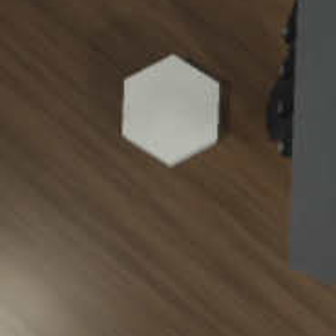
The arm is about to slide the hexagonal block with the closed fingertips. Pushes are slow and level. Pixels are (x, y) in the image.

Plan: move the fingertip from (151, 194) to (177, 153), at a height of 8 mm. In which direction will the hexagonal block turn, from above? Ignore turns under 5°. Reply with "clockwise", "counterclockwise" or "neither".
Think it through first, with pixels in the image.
In the image, it goes mostly up.
The center of mass is at (171, 112).
The push's line passes right of the center of mass.
Pushing up, right of the center of mass, turns it counterclockwise.
Answer: counterclockwise
